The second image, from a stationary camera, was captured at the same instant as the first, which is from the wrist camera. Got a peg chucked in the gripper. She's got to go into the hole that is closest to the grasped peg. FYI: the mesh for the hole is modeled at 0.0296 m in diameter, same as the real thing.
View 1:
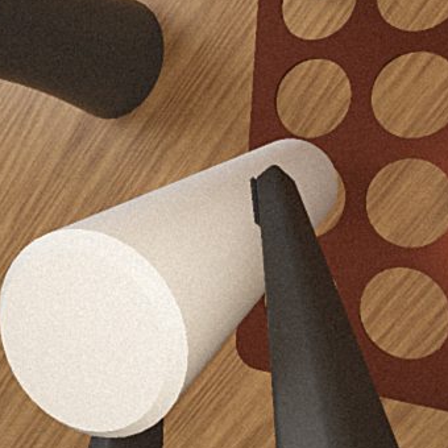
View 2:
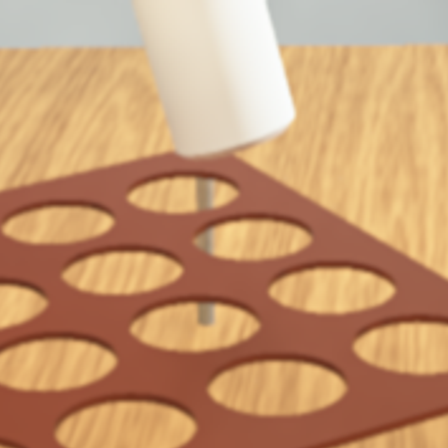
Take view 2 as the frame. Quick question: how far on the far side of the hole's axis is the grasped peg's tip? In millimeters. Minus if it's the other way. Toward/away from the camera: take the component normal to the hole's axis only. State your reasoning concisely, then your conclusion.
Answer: View 2: leading end at (236, 140), hole at (252, 235)
View 1: leading end at (292, 183), hole at (305, 196)
Let g be the gap along the axis, d the offset away from view 2's camera, and s the offset to the right in view 2
s ≈ -3.8 mm
In view 2 it looks 22.5 mm out along the axis: 0.92 g + 0.38 d = 22.5
In view 1 it looks -3.6 mm across the axis (down is positive): 0.9 d - 0.44 s = -3.6
Solving: g = 26.9 mm, d = -5.9 mm
Answer: -5.9
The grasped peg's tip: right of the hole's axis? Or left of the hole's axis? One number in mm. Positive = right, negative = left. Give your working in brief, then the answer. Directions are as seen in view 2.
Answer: Leading end at (236, 140), hole at (252, 235)
Gap along the axis ≈ 26.8 mm
Pushed straight in, it lands at (237, 245)
Its miss has a component of 15.5 px left
Scale that way ≈ 4.09 px/mm
Offset = 15.5 / 4.09 = 3.8 mm
Answer: -3.8
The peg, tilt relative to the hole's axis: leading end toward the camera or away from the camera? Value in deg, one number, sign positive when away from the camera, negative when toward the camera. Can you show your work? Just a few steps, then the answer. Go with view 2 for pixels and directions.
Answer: If it were straight, the peg would be seen about 70° from end-on
It's seen about 77° from end-on
Its back end leans 77 - 70 = 7° away from the camera, so its leading end points toward the camera
Answer: -7
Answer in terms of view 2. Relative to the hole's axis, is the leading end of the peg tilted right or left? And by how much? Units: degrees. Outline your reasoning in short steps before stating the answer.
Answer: Leading end at (236, 140)
30 mm back along its center line: (201, 16)
If it were straight, that would be at (235, 13)
The difference has a component of 34.3 px left
At about 4.36 px/mm, that's 34.3 / 4.36 = 7.9 mm
Its back end leans asin(7.9 / 30) = 15° that way, so its leading end points right
Answer: 15° right
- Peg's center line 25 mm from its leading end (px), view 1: (272, 198)
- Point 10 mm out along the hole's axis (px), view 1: (294, 195)
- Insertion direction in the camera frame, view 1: [0.51, 0.08, 0.86]
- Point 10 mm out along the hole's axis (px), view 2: (252, 197)
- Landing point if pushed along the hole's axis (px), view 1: (322, 188)
